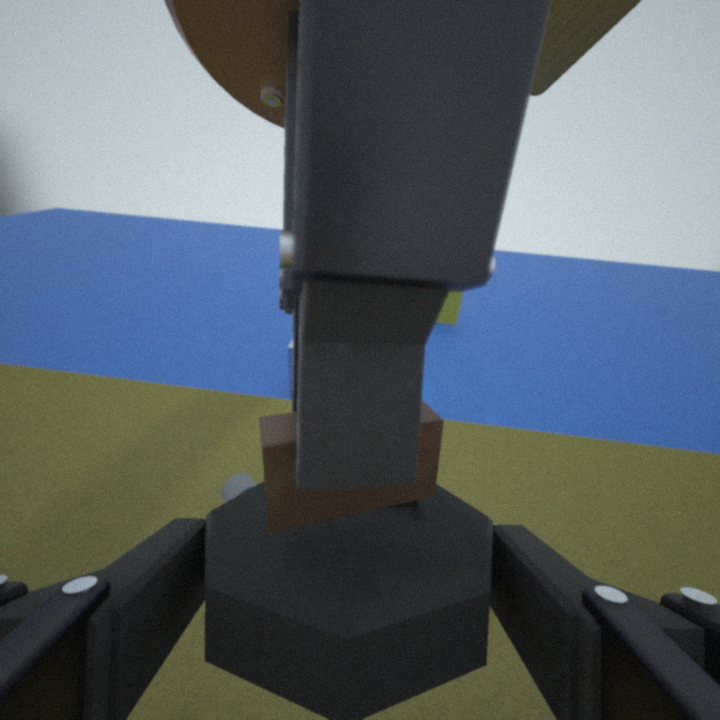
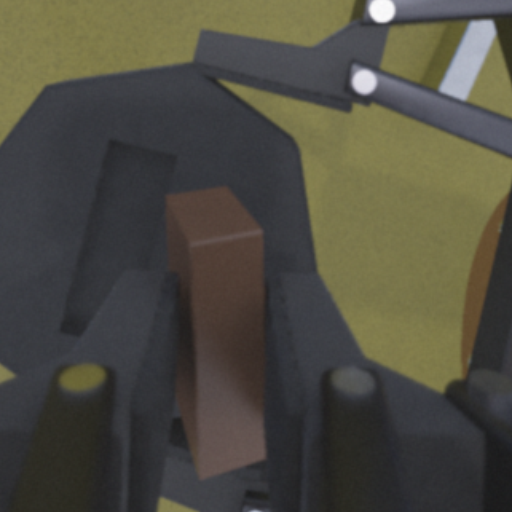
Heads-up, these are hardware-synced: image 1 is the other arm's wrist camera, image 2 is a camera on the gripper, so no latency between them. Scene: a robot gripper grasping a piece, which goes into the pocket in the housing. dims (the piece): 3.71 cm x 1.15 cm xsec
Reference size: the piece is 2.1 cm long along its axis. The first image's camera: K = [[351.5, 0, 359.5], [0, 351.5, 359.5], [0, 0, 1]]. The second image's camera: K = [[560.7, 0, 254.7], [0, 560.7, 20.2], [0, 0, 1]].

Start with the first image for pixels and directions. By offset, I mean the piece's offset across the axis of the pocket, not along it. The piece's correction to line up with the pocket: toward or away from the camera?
Away
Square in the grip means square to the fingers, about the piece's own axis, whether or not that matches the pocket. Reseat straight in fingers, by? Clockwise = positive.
+4°
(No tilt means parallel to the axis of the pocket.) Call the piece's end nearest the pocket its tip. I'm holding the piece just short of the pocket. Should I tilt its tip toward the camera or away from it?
Toward the camera.
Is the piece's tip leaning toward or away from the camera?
It's leaning away from the camera.
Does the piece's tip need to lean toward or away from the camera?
It needs to lean toward the camera.
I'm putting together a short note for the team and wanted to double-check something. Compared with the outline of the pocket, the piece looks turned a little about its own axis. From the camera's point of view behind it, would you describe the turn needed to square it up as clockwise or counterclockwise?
Clockwise
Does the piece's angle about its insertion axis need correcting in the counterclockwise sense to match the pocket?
No.
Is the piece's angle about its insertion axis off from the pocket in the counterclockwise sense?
Yes.
